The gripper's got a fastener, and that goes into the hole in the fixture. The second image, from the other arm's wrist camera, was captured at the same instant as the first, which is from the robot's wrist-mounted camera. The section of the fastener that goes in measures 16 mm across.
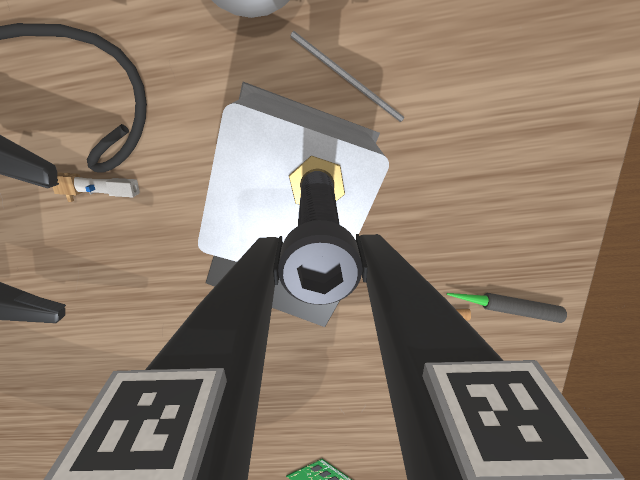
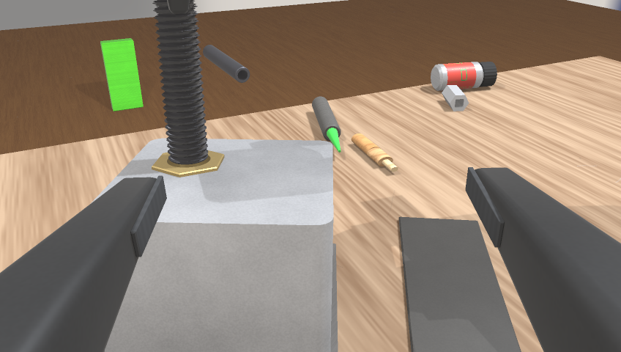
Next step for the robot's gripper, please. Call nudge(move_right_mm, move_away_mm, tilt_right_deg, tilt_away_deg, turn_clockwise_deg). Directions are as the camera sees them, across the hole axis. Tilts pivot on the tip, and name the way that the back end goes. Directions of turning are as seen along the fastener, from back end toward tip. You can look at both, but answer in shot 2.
nudge(0.0, 0.0, 0, 0, 0)
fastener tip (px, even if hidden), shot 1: (317, 186)
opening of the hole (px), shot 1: (317, 185)
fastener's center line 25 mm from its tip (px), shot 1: (318, 205)
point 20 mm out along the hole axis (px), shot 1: (317, 200)
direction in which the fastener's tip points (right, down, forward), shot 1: [-0.01, -0.48, 0.88]
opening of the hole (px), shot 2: (188, 159)
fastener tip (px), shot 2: (188, 158)
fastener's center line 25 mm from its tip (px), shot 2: (183, 96)
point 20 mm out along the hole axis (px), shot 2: (184, 111)
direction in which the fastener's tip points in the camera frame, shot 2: [0.00, 0.92, 0.38]
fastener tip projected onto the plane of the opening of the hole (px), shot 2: (188, 159)
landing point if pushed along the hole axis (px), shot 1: (317, 185)

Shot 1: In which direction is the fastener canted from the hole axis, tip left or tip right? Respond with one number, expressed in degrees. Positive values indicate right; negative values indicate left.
0
